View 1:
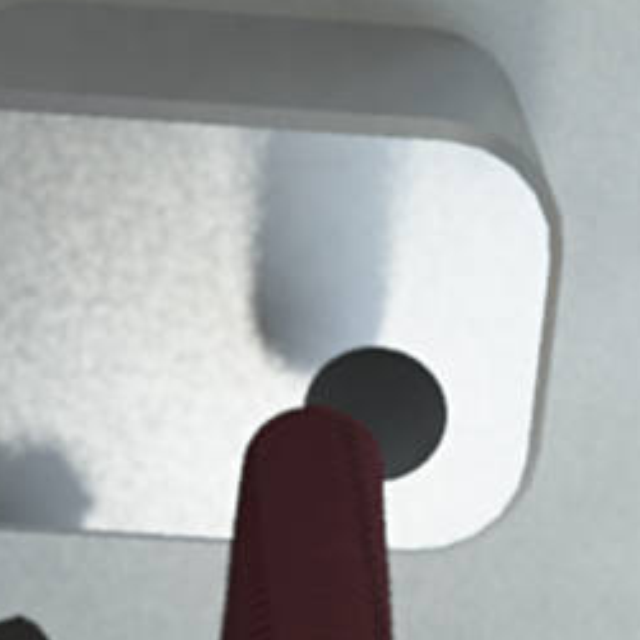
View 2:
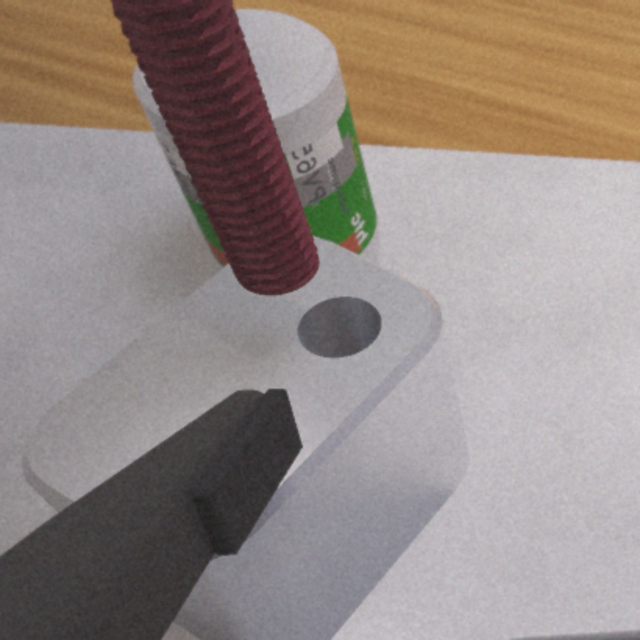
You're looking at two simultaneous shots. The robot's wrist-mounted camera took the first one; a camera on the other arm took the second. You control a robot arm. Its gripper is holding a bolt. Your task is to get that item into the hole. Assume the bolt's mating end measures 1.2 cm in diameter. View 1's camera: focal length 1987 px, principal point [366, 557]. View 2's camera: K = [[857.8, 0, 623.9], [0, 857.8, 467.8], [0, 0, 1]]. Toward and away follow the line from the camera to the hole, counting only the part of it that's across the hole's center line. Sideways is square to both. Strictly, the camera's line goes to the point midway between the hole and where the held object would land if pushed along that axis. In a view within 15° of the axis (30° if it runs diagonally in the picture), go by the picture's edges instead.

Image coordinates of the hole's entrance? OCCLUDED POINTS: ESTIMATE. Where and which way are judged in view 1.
[374, 415]
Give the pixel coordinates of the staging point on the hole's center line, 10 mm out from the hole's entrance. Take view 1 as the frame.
[376, 459]
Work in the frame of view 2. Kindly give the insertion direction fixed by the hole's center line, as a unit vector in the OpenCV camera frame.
[-0.04, 0.55, 0.84]
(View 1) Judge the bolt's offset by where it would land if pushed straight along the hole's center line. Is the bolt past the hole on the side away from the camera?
No
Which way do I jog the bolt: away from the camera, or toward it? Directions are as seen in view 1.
away
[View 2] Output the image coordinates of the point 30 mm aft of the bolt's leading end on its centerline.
[199, 70]
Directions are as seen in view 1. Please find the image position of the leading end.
[311, 469]
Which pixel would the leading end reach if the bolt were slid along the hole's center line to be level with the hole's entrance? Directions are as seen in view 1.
[313, 396]
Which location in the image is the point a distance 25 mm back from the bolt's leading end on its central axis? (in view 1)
[307, 610]
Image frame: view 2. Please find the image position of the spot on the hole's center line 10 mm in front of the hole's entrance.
[324, 281]
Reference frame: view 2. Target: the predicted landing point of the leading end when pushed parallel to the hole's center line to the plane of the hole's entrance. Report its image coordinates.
[309, 345]
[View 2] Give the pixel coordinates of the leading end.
[278, 267]
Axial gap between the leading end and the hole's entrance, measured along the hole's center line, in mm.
16 mm
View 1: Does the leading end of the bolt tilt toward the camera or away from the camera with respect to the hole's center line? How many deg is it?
0 deg
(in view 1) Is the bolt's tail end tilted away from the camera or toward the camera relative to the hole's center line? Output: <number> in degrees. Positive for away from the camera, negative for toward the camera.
0
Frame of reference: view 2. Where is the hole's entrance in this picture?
[339, 326]
